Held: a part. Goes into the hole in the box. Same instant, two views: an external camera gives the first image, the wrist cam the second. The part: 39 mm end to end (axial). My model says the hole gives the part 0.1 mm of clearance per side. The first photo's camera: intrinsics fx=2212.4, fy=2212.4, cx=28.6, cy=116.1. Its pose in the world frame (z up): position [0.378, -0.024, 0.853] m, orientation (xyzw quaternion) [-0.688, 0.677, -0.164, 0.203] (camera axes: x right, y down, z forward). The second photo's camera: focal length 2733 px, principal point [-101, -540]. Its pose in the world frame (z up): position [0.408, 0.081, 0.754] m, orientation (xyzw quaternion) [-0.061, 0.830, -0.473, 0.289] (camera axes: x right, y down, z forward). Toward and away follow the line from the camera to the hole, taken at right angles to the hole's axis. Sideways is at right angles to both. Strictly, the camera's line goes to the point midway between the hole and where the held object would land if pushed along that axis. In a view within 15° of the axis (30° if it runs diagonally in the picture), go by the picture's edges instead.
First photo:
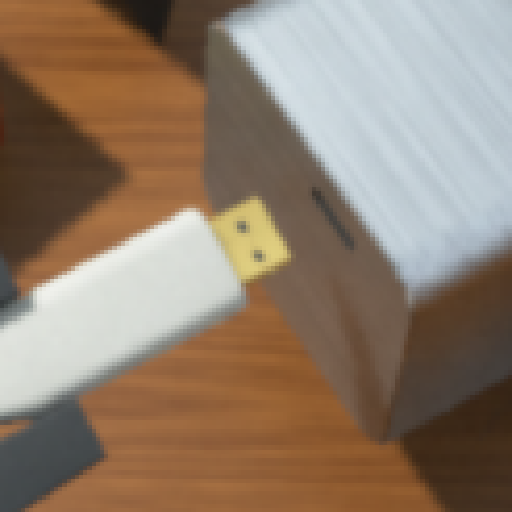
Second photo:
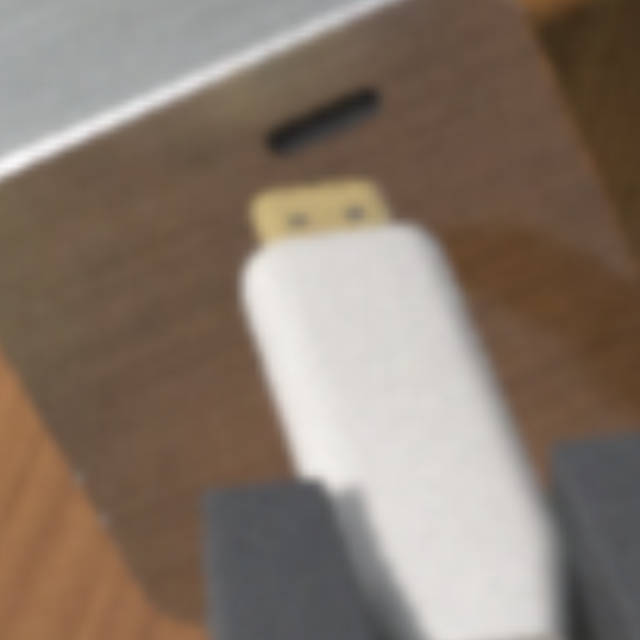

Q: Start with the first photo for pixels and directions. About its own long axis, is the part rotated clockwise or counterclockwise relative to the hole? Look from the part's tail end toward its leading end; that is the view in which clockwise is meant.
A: Clockwise

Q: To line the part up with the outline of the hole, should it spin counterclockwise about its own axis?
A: Yes

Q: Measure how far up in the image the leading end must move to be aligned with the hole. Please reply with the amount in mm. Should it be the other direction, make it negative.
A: -2

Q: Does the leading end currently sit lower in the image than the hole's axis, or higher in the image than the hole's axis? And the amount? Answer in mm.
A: Higher, 2 mm

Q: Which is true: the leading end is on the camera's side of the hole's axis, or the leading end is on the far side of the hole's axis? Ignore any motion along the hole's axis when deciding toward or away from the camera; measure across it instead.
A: Far side

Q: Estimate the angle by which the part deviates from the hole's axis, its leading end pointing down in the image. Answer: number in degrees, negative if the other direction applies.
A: 0
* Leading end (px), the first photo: [274, 229]
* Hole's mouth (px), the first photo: [333, 219]
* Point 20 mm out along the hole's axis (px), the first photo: [175, 302]
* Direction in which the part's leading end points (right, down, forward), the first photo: [0.87, -0.44, 0.20]
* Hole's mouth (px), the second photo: [323, 122]
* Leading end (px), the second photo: [314, 200]
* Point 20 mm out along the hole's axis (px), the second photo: [403, 323]
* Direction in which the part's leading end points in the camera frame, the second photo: [-0.10, -0.38, 0.92]
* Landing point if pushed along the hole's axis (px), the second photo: [293, 143]
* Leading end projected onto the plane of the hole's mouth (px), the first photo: [320, 204]
